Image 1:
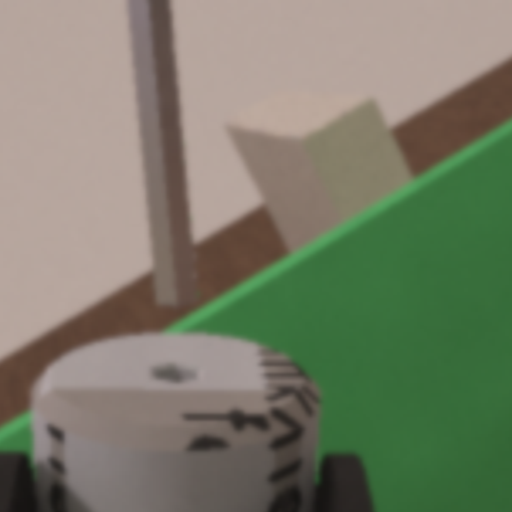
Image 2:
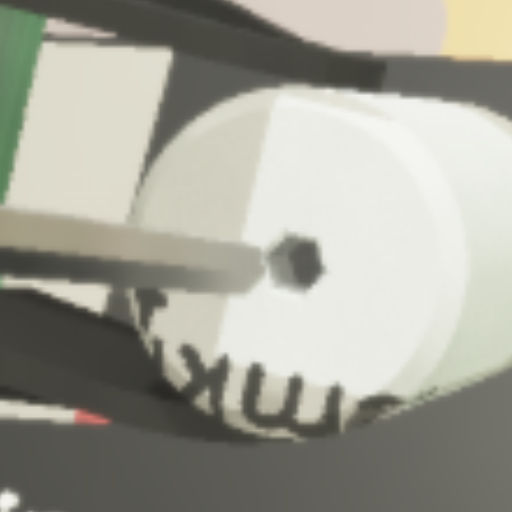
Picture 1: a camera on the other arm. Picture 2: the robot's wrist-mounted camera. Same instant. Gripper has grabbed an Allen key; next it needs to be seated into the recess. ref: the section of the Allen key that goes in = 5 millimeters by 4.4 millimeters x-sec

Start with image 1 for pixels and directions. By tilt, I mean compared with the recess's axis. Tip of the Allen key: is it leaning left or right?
Right.
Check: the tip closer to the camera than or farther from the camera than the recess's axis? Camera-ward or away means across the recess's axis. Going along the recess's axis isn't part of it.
Closer
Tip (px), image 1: (177, 300)
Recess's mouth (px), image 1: (176, 372)
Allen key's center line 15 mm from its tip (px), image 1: (164, 160)
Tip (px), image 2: (240, 268)
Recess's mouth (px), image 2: (292, 265)
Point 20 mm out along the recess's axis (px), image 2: (197, 279)
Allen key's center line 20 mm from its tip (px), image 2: (136, 256)
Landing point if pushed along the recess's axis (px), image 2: (279, 262)
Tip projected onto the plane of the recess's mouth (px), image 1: (176, 376)
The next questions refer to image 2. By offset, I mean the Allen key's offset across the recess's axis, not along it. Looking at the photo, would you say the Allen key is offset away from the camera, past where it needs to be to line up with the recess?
Yes
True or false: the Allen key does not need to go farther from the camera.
True
